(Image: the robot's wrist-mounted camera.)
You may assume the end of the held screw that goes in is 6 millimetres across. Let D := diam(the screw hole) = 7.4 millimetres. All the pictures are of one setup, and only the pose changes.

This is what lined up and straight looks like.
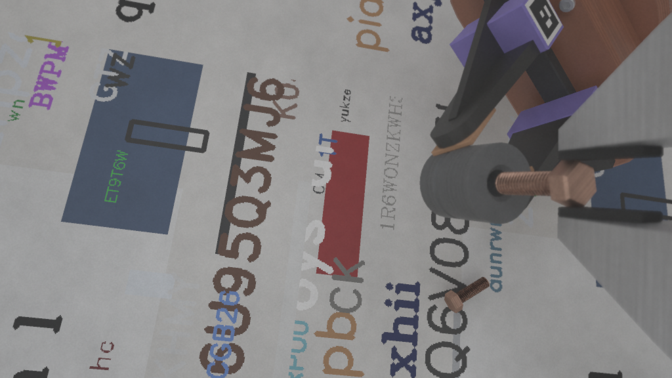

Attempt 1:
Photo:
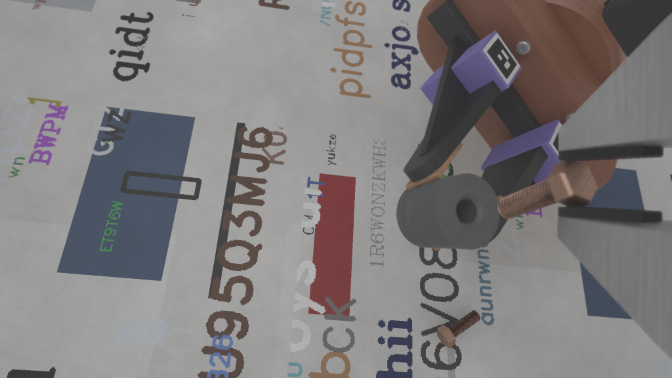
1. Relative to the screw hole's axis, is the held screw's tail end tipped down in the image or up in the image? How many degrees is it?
12 degrees up
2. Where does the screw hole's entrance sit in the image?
(469, 211)
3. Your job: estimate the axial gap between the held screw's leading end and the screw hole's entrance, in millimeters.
11.4

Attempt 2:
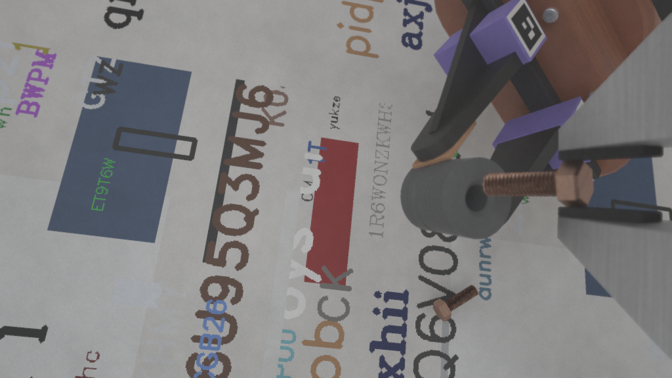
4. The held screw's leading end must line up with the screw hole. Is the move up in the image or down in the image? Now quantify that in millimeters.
3.6 mm down
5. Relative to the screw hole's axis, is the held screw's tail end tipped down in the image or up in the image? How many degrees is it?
2 degrees up
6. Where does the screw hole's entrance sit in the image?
(479, 198)
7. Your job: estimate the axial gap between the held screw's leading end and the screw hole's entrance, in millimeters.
3.4
